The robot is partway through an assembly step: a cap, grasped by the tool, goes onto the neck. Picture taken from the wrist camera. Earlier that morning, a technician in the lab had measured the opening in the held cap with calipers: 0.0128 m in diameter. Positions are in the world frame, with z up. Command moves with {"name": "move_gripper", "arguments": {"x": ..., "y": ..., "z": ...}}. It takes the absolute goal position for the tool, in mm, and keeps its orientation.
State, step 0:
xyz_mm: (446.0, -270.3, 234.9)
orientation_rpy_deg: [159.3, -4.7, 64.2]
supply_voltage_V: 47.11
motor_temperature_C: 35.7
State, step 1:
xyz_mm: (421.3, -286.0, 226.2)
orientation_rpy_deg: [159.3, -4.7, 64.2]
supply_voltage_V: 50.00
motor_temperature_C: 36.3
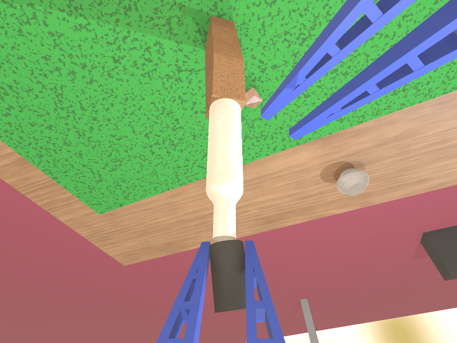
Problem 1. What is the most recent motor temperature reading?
36.3 C

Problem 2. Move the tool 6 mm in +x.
{"name": "move_gripper", "arguments": {"x": 427.3, "y": -286.0, "z": 226.2}}
